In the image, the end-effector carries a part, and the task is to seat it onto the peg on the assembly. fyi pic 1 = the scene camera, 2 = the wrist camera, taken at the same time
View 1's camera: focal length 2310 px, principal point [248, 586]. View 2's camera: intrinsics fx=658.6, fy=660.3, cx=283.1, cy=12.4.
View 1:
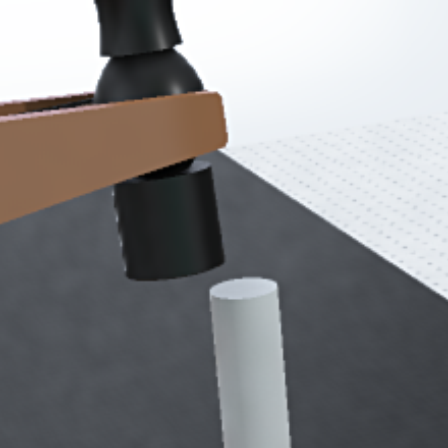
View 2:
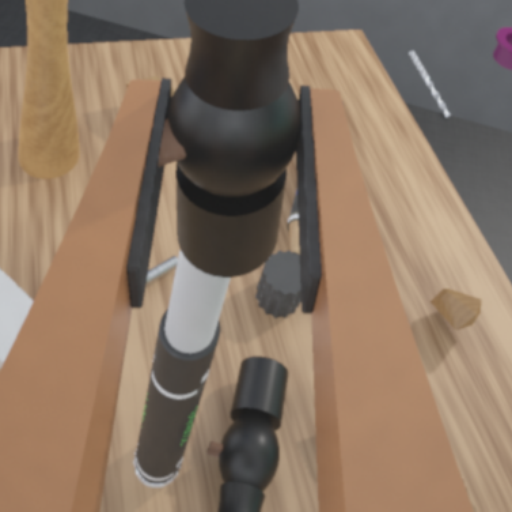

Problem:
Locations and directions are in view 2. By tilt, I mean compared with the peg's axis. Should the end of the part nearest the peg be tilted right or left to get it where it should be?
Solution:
left
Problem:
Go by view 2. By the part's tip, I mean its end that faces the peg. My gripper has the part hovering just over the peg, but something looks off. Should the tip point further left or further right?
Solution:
Further left.
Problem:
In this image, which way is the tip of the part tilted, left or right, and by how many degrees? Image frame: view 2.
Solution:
Right, 7 degrees
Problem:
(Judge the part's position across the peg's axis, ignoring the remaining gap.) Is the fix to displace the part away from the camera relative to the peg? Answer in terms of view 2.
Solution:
Yes
